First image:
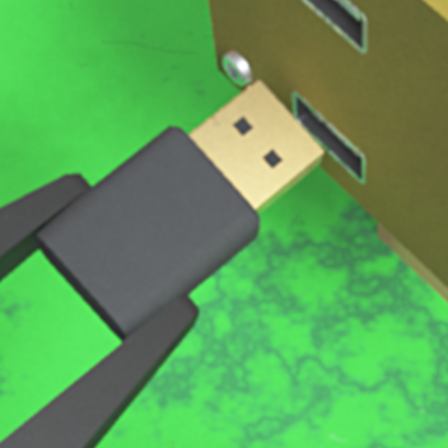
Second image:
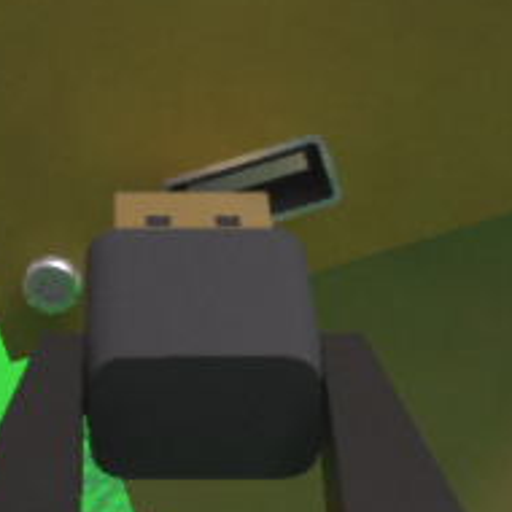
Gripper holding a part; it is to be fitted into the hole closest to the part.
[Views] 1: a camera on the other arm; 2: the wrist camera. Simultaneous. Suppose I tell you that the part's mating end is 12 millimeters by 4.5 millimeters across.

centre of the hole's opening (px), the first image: (328,137)
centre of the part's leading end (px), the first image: (290,121)
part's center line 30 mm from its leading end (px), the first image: (100,274)
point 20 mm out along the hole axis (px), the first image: (198,227)
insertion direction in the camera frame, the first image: [0.74, -0.58, 0.34]
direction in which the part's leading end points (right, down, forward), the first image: [0.71, -0.64, 0.28]
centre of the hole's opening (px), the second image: (250,191)
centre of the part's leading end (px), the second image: (190,217)
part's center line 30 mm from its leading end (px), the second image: (203,397)
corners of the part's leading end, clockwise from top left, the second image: (113,191), (267,191), (266,244), (113,244)
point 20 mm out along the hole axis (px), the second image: (246,285)
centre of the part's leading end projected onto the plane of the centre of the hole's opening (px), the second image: (191,209)
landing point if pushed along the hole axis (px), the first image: (302,112)
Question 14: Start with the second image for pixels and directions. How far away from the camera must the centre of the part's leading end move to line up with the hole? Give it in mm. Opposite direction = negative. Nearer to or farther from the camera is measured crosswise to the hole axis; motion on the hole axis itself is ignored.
-1.9
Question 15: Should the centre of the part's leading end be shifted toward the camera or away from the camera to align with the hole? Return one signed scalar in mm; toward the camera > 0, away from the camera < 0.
+1.9
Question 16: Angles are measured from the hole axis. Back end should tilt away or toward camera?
toward
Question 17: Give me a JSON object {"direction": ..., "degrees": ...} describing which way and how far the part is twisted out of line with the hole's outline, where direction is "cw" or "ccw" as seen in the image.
{"direction": "cw", "degrees": 19}
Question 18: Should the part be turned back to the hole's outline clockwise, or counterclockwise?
counterclockwise
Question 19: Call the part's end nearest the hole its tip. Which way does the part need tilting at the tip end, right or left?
Right
